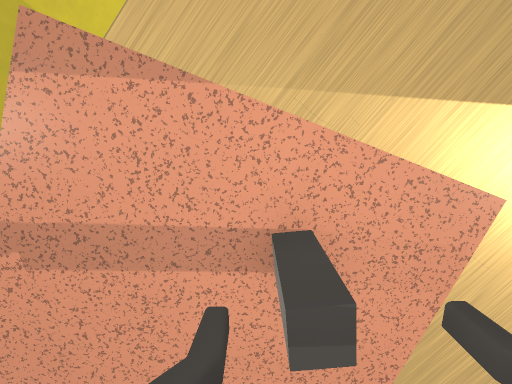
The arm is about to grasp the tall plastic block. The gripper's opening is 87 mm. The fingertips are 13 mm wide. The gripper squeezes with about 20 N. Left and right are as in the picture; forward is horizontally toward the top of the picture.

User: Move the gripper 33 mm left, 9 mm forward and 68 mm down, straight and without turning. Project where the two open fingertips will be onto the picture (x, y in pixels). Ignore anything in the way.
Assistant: (188, 234) and (319, 231)

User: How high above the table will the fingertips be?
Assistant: -4 mm

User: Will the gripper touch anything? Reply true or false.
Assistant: true

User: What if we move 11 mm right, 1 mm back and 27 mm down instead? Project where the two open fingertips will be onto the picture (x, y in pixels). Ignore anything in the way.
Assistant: (256, 282) and (425, 279)

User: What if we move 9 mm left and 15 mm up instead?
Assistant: (197, 352) and (449, 346)
